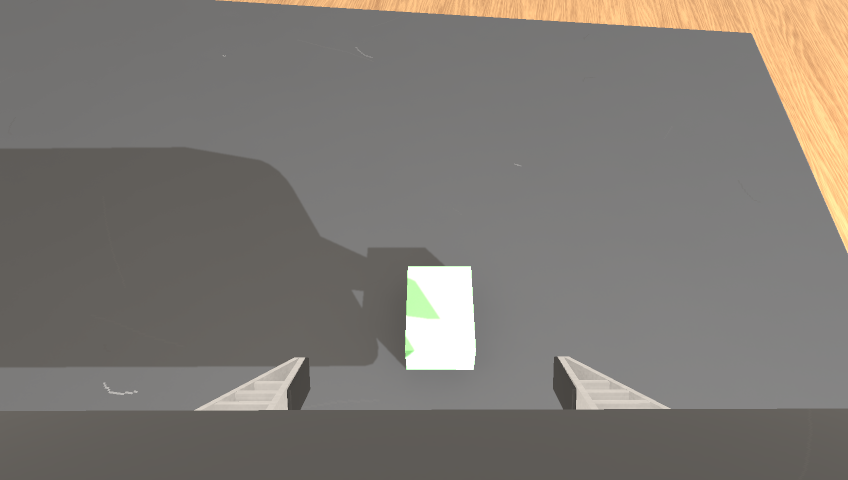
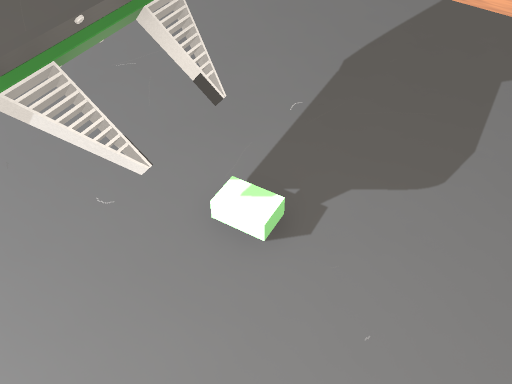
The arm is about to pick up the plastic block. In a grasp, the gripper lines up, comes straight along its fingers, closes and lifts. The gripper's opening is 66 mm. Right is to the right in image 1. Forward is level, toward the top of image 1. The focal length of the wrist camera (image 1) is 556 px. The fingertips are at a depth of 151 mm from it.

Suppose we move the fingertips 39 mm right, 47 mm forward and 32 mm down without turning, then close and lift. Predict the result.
A finger hits the plastic block on the way in.
